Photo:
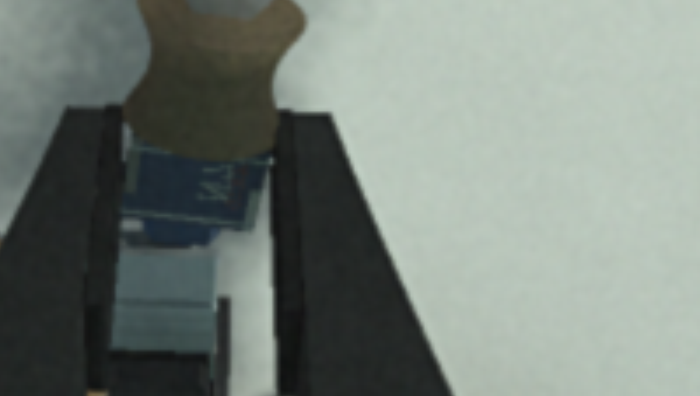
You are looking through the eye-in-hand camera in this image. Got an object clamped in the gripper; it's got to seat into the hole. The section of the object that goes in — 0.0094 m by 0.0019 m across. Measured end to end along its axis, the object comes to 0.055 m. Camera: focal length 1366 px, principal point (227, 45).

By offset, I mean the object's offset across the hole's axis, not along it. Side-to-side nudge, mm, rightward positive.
-2 mm

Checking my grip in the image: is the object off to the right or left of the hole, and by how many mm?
Right, 2 mm

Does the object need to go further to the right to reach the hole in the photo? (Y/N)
N

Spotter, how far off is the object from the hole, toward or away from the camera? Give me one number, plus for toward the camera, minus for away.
+3 mm

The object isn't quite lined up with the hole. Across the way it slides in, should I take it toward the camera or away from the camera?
away

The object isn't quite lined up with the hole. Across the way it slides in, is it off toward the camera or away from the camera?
toward

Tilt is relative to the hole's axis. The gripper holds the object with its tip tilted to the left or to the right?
The tip is tilted to the left.
